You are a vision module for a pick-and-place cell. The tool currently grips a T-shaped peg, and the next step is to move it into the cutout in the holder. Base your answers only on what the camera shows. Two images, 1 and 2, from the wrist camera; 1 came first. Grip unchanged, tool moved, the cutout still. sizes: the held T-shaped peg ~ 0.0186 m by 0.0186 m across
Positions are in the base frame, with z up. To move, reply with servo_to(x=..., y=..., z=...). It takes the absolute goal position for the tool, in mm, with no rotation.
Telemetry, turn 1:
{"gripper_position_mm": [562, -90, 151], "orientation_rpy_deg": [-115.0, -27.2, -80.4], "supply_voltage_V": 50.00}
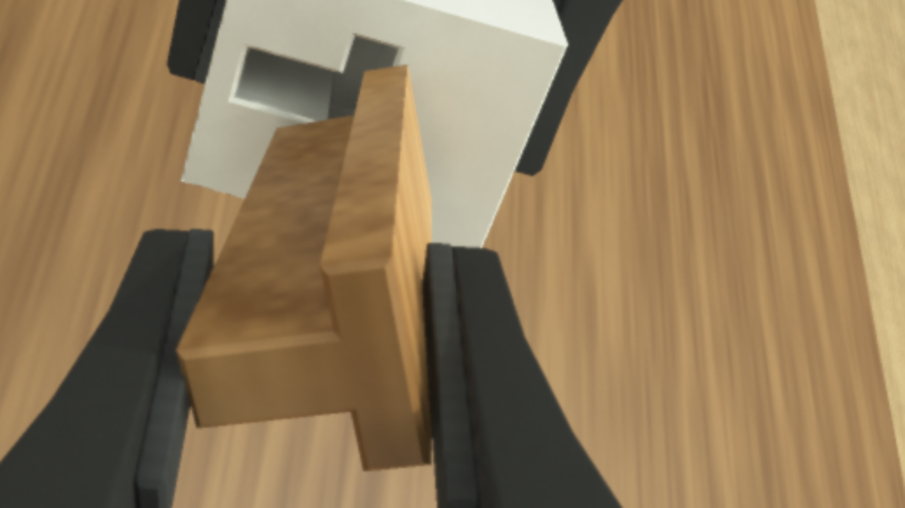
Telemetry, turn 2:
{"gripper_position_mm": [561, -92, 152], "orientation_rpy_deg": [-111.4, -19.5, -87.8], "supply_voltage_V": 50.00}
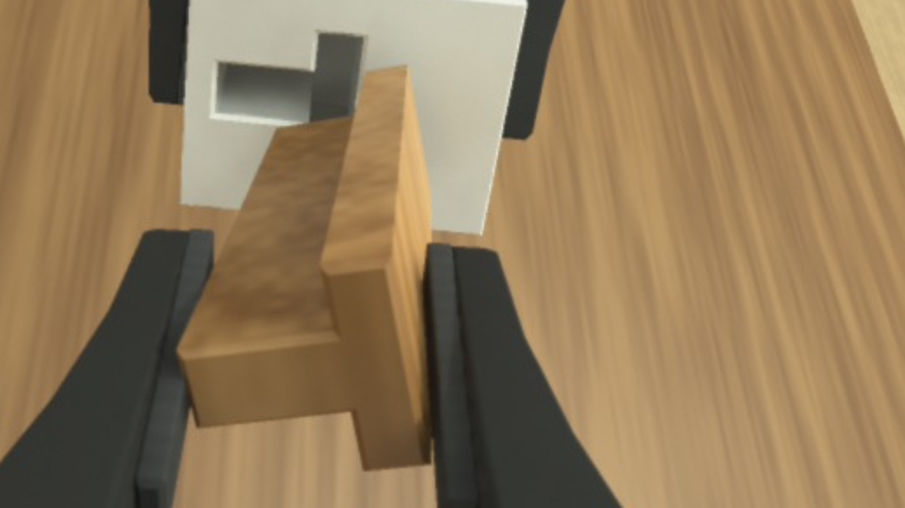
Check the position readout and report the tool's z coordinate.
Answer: 152 mm
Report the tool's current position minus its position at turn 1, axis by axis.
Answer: [-1, -2, 1]
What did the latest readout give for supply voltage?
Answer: 50.00 V
